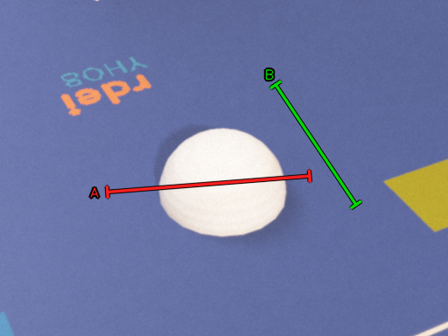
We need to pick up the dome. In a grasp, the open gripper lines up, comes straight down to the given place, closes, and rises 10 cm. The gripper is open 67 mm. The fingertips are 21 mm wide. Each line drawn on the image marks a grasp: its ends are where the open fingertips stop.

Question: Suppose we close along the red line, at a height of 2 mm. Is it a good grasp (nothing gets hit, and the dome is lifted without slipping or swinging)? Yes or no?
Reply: Yes
